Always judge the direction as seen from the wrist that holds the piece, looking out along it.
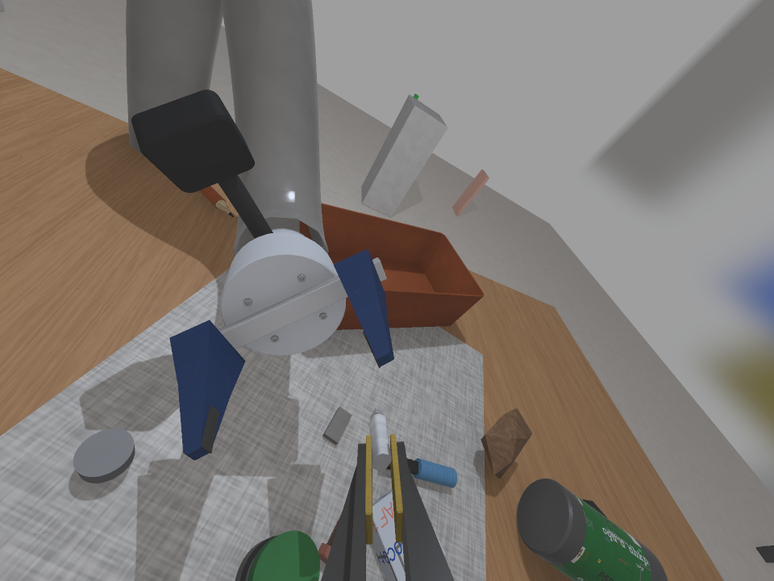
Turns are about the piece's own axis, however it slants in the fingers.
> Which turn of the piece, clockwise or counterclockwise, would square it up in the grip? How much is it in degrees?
counterclockwise, 29°

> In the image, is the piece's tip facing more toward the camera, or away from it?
away
